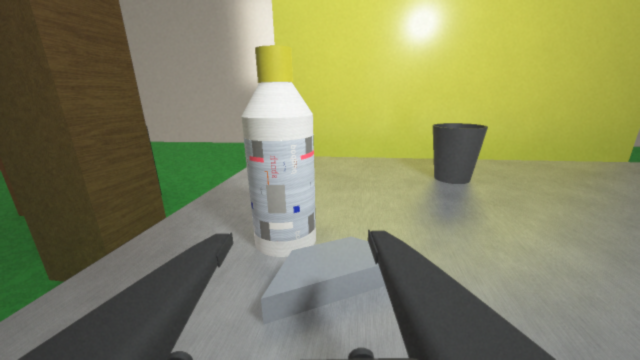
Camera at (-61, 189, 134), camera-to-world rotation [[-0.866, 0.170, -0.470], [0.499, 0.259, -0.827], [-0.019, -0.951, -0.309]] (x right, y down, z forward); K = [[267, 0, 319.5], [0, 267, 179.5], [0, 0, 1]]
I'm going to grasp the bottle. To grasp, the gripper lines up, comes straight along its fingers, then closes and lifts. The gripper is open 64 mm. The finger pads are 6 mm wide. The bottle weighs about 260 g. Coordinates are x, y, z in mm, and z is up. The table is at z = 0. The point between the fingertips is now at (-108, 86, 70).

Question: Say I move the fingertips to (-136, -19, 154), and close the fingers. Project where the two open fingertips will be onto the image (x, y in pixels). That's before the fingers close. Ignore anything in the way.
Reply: (225, 66) and (310, 65)

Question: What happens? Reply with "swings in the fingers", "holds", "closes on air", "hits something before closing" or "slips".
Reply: slips
